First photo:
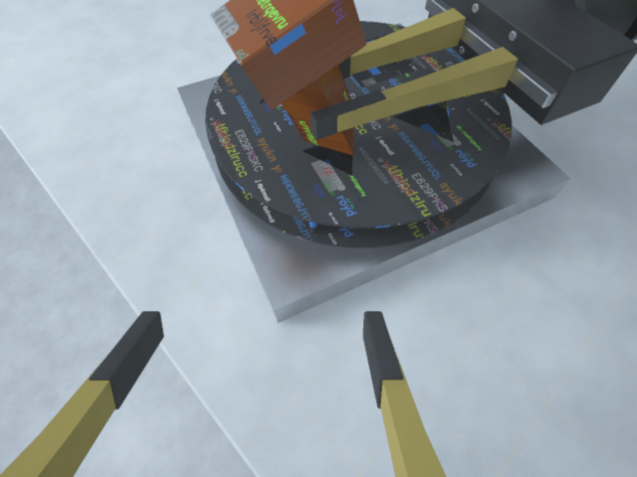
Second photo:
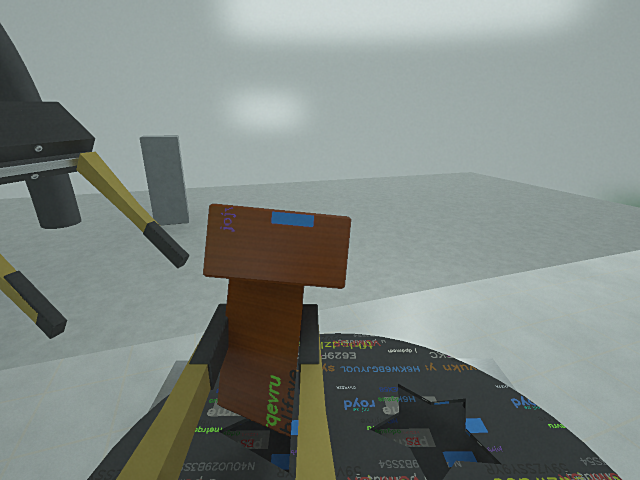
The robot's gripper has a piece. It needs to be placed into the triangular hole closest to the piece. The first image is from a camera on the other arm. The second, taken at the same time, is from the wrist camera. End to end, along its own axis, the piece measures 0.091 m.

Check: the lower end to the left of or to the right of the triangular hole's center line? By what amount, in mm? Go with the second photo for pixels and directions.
0.7 mm right
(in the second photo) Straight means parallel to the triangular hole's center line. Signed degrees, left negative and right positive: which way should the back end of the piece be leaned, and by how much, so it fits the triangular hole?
-9°
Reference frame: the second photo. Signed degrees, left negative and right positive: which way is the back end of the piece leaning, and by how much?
+9°
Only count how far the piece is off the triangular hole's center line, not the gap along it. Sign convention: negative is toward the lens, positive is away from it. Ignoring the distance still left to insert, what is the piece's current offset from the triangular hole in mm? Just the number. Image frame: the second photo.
-1.4
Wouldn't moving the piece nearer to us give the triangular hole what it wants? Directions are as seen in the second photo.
No
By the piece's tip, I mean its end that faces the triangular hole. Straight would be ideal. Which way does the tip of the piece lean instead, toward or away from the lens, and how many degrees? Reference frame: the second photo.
Toward the lens, 19°
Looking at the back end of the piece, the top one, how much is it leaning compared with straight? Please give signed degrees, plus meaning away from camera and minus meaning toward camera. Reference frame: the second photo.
+19°
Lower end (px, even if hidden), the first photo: x=337, y=135
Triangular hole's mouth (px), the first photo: x=335, y=152
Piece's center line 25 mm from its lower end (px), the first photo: x=323, y=107
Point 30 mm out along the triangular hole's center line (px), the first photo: x=336, y=116
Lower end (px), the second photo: x=267, y=411
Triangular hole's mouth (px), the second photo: x=266, y=430
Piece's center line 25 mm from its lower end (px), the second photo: x=272, y=357
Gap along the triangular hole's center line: 13.9 mm
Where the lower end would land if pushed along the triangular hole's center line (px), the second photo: x=268, y=432
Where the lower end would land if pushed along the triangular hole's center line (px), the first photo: x=336, y=150
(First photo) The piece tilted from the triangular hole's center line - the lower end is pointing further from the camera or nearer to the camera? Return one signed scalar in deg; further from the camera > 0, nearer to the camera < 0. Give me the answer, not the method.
5
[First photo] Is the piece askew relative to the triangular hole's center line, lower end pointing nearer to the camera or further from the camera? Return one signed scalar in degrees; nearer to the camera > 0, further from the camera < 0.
-5
